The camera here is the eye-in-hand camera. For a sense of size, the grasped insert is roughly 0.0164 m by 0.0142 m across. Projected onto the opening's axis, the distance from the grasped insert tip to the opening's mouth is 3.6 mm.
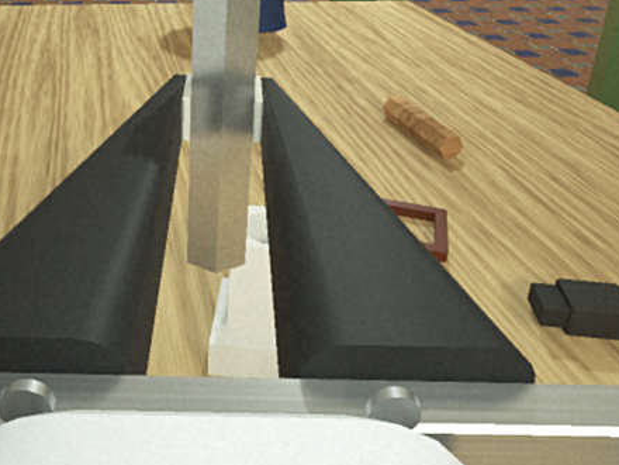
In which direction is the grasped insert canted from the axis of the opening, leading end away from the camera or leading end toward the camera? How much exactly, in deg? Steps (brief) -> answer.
Leading end at [216, 257]
50 mm back along its center line: [224, 65]
If it were straight, that would be at [223, 69]
The difference has a component of 4.6 px away from the camera
At about 1.51 px/mm, that's 4.6 / 1.51 = 3.0 mm
Its top leans asin(3.0 / 50) = 3° that way, so its leading end points toward the camera
Final answer: toward, 3°
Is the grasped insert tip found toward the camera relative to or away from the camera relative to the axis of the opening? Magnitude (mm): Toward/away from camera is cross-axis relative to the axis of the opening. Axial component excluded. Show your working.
Leading end at [216, 257], opening at [266, 226]
Gap along the axis ≈ 3.6 mm
Pushed straight in, it lands at [215, 269]
Its miss has a component of 45.6 px toward the camera
Scale that way ≈ 2.23 px/mm
Offset = 45.6 / 2.23 = 20.4 mm
Final answer: toward, 20.4 mm
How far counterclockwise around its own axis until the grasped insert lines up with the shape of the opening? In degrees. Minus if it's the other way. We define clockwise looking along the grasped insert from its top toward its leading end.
-7
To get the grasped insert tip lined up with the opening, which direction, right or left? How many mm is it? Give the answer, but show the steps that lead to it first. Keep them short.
Leading end at [216, 257], opening at [266, 226]
Gap along the axis ≈ 3.6 mm
Pushed straight in, it lands at [215, 269]
Its miss has a component of 47.9 px left
Scale that way ≈ 3.74 px/mm
Offset = 47.9 / 3.74 = 12.8 mm
Final answer: right, 12.8 mm
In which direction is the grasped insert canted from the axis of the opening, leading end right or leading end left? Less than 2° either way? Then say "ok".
ok
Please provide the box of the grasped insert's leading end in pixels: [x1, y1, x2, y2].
[190, 242, 241, 272]
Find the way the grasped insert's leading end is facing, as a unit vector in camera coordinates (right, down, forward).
[-0.05, 0.95, 0.30]
